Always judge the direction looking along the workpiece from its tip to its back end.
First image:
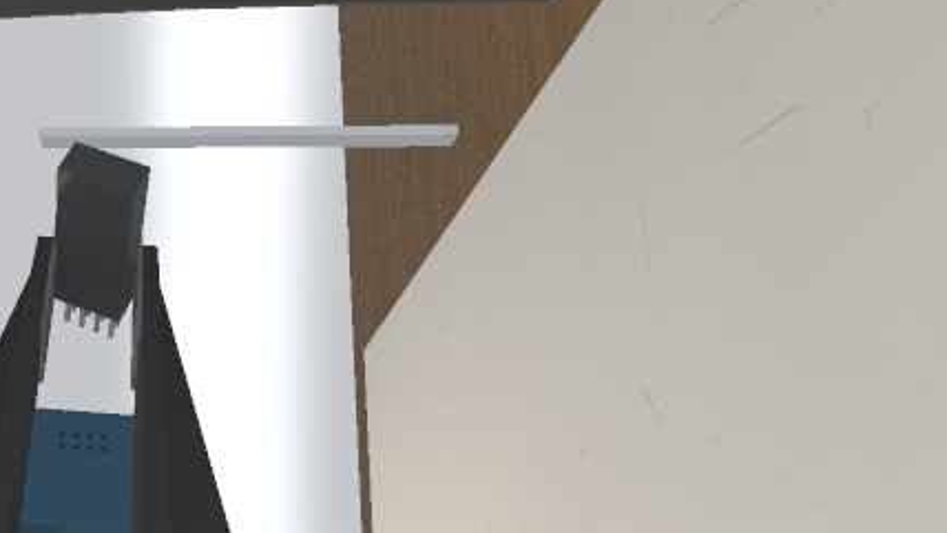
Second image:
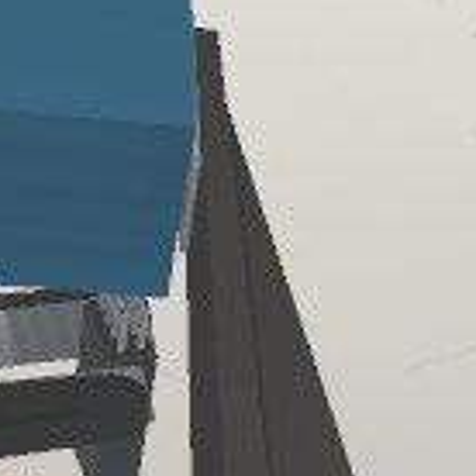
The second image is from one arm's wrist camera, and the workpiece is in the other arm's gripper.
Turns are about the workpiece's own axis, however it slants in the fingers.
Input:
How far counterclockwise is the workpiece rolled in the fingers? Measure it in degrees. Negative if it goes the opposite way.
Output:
20
